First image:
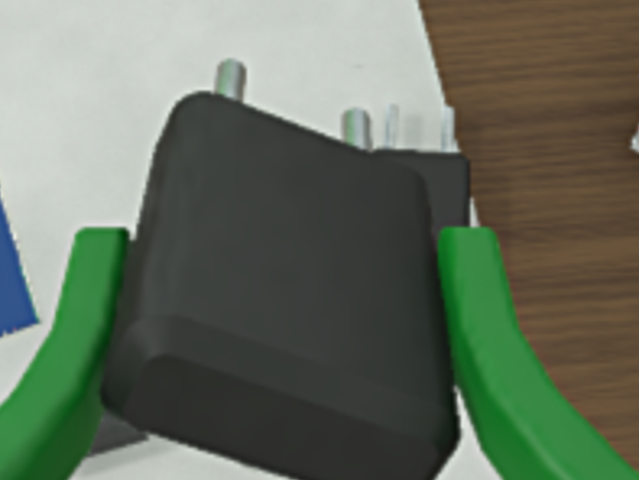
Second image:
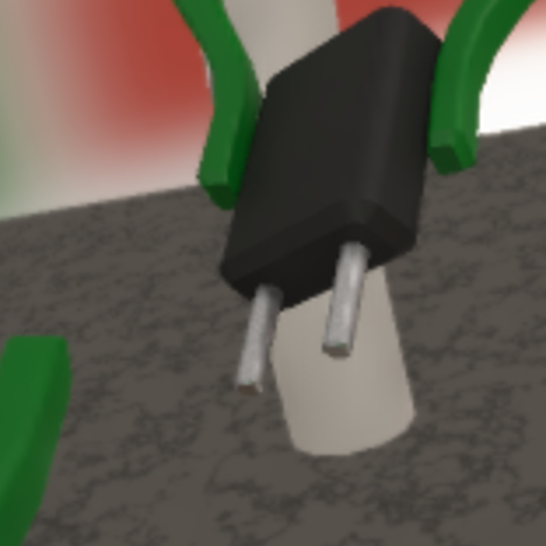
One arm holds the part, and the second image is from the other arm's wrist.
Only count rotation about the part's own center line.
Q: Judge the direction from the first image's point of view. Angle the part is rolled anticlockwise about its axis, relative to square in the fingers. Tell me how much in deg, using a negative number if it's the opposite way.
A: -23
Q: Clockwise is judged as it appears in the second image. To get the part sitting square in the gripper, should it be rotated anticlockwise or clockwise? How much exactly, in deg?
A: 23° clockwise
